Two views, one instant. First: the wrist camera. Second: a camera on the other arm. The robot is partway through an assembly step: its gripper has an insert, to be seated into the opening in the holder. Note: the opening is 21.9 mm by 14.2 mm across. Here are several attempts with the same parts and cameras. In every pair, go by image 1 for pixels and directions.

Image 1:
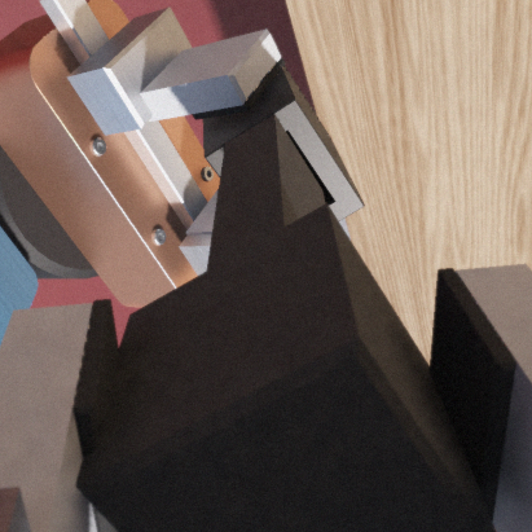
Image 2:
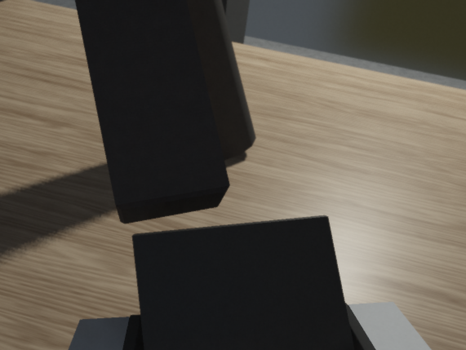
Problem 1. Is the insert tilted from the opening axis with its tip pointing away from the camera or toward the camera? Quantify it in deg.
away, 4.1°

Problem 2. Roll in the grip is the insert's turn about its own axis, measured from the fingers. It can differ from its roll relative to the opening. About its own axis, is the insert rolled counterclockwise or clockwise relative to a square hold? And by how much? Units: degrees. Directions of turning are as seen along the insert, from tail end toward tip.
counterclockwise, 29.2°

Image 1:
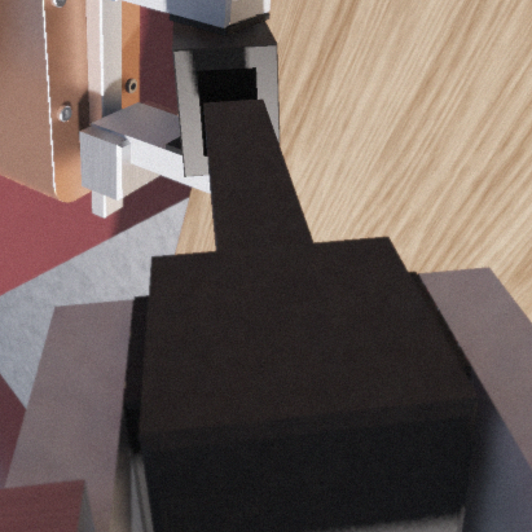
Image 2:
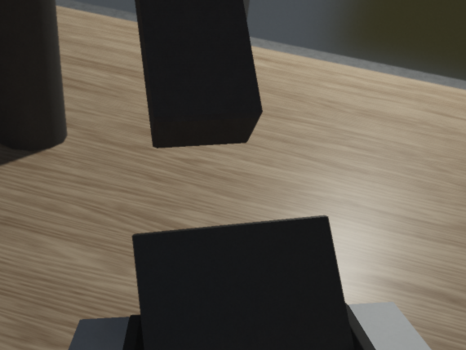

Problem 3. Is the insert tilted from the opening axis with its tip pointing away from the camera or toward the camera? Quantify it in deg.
0.0°

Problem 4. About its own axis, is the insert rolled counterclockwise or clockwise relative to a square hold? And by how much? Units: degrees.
0.0°

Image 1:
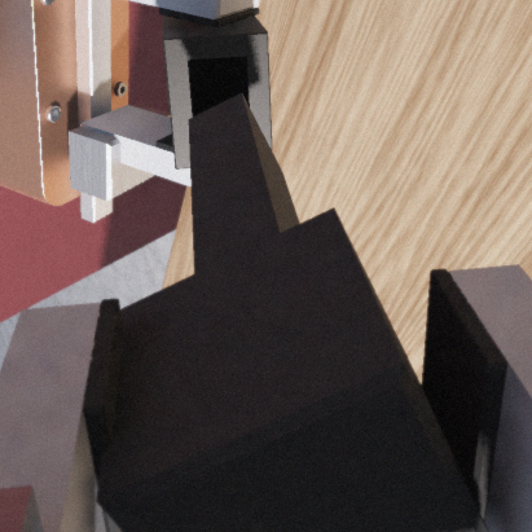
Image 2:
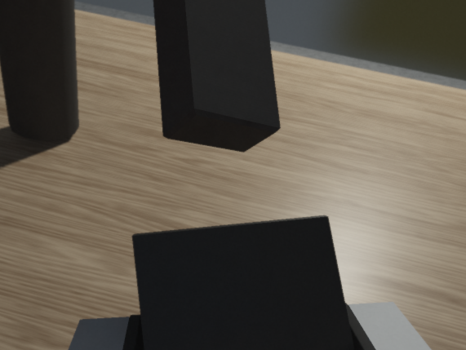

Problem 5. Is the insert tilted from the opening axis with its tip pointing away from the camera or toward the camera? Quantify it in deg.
toward, 2.5°

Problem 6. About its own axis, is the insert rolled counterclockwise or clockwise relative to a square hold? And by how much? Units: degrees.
counterclockwise, 23.6°

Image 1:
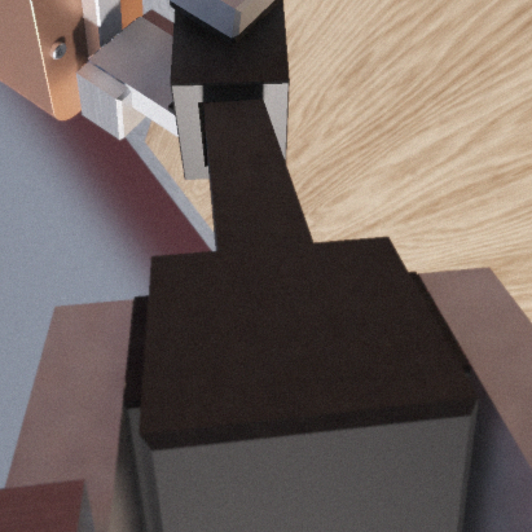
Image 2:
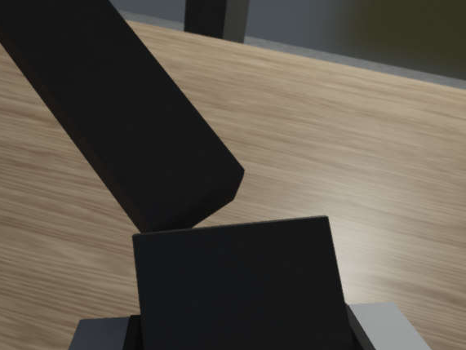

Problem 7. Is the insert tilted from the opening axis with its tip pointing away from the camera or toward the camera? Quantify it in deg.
away, 28.6°

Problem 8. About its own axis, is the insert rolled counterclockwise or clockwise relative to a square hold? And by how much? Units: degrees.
0.0°
